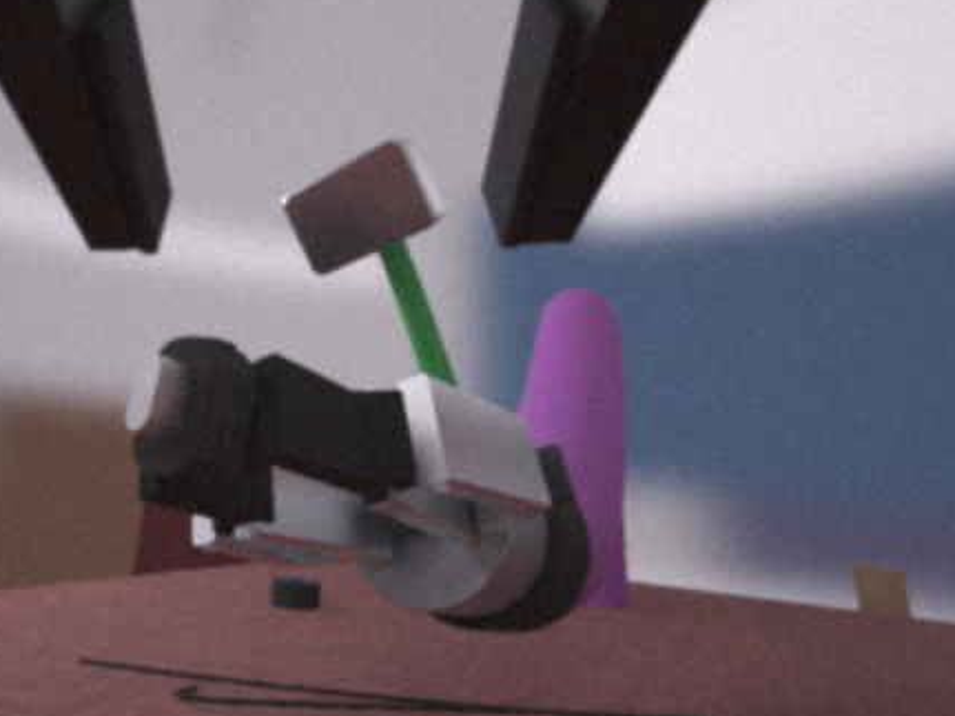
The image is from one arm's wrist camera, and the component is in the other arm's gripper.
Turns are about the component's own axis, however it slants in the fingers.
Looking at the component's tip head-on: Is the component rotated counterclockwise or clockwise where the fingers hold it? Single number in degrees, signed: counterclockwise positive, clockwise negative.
-17

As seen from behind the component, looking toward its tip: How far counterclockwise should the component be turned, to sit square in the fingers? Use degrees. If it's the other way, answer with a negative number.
-17

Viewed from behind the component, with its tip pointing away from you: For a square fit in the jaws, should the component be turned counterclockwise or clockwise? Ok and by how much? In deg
clockwise, 17°

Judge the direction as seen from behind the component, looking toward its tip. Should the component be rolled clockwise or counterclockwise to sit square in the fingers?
clockwise
